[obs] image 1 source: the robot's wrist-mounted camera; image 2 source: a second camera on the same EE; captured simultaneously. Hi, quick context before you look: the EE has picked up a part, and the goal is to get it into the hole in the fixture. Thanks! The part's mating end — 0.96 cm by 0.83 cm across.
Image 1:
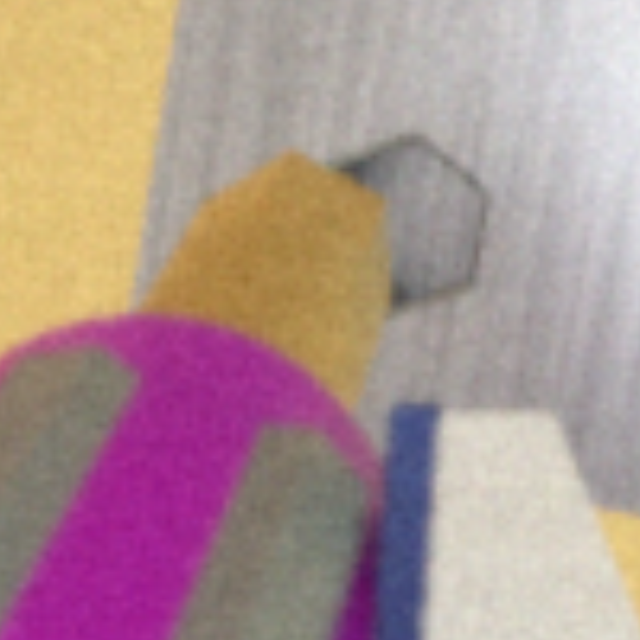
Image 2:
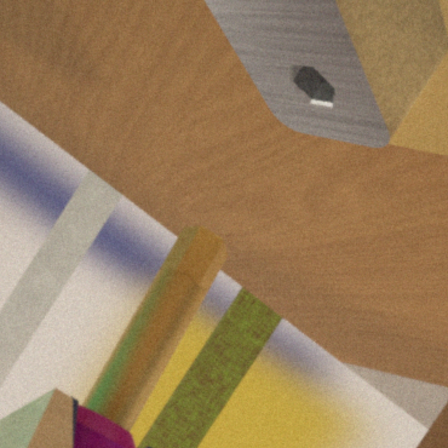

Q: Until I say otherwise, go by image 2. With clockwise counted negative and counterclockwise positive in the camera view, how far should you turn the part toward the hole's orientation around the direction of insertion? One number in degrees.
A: -11°

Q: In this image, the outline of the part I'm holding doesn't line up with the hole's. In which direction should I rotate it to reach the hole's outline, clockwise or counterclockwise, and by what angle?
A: Clockwise, 11°.

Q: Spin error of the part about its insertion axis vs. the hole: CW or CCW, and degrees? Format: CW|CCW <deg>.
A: CCW 11

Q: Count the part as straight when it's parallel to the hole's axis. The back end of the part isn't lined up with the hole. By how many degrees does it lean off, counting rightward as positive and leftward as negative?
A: +3°

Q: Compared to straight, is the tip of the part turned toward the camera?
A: No

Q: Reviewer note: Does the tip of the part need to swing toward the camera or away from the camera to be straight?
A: The tip needs to swing 11° toward the camera.

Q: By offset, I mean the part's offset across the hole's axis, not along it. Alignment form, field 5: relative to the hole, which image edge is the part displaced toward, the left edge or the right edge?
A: Left edge
